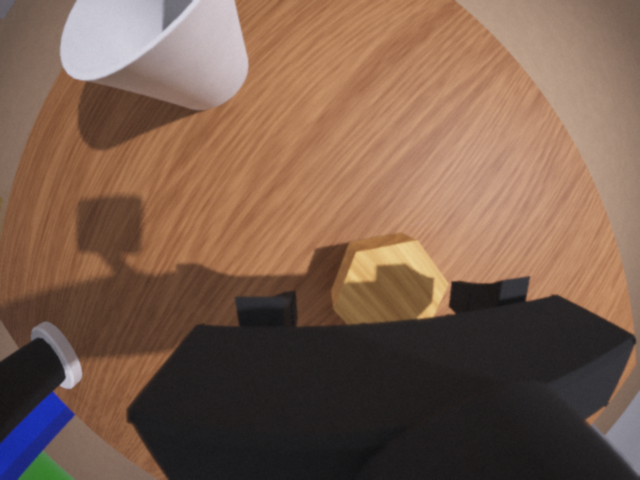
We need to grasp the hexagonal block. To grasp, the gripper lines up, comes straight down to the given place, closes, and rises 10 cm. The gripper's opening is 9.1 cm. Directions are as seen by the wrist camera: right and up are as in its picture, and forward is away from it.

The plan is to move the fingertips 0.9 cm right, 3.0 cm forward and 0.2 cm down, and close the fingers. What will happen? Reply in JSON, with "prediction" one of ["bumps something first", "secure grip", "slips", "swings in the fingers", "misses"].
{"prediction": "secure grip"}
